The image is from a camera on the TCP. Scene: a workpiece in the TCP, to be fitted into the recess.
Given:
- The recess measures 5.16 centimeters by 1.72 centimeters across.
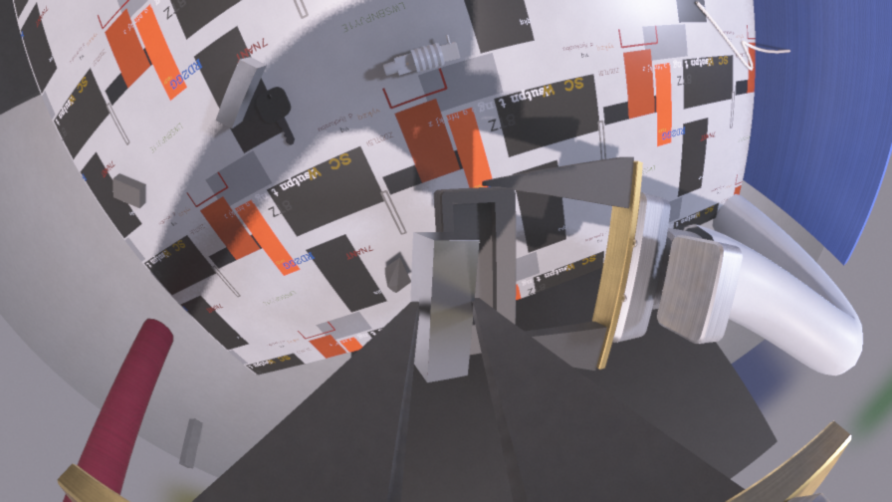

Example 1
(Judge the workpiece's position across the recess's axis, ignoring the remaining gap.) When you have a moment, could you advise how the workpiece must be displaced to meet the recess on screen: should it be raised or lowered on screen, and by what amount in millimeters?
Raised, 9.6 mm
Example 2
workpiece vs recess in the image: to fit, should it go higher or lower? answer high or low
high
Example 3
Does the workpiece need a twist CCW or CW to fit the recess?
It needs a 7° twist CCW.
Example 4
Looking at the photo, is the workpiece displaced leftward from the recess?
Yes
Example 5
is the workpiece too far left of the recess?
yes
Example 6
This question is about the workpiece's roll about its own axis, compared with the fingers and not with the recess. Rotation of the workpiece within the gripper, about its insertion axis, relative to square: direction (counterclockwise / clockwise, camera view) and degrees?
clockwise, 7°
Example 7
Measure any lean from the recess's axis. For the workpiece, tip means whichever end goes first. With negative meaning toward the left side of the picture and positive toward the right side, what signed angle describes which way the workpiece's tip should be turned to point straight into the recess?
+13°
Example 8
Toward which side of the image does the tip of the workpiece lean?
Left
